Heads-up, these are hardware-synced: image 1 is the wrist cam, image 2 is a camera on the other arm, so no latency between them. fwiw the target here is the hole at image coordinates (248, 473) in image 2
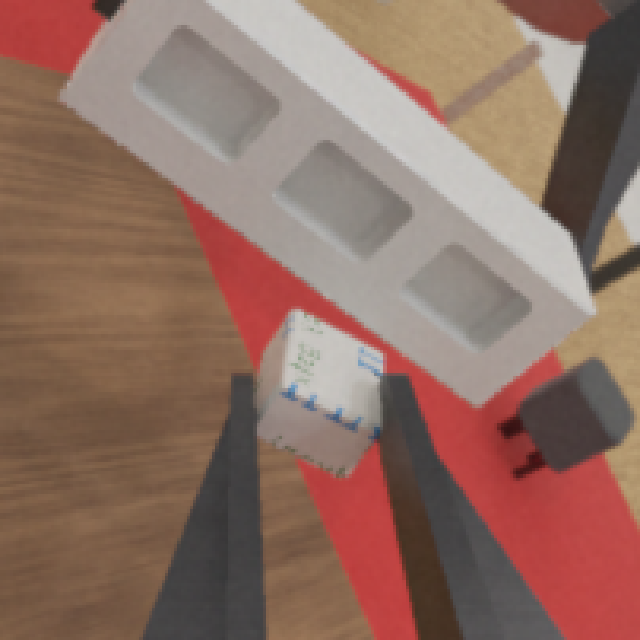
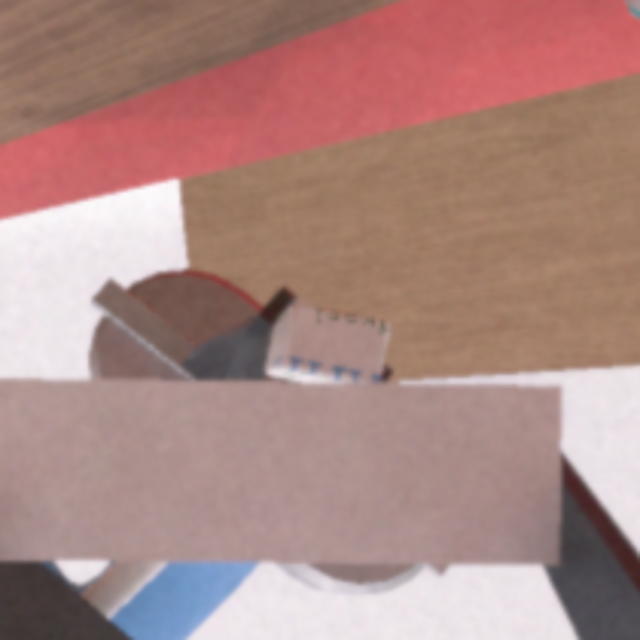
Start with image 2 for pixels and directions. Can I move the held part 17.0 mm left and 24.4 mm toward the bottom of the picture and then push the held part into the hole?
Not yet. Swing the held part's tail end 3 degrees right, pivoting on its leading end. Twist it 11 degrees clockwise, as seen from its tail end. Then make that move, and guide it straight in.

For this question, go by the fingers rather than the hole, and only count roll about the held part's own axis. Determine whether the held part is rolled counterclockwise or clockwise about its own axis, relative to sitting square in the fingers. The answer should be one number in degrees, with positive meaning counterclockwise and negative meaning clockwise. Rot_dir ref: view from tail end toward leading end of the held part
-27

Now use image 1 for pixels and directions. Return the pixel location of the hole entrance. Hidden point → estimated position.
x=343, y=204

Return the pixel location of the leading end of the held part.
x=322, y=355

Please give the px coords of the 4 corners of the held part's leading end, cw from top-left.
x=296, y=310, x=380, y=354, x=347, y=397, x=265, y=355

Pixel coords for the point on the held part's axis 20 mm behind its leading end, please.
x=315, y=422

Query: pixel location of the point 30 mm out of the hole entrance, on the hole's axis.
x=340, y=302

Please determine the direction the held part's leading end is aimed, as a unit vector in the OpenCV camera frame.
[0.12, -0.57, 0.81]

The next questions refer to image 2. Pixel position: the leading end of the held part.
x=337, y=344

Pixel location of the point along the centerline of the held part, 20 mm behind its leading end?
x=317, y=352

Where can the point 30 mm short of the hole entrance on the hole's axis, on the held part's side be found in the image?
x=238, y=465

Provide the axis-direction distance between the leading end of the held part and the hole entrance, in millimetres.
2.2 mm

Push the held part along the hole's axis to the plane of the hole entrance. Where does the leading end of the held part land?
x=339, y=344

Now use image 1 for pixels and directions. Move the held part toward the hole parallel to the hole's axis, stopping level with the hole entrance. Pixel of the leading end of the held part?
x=323, y=348
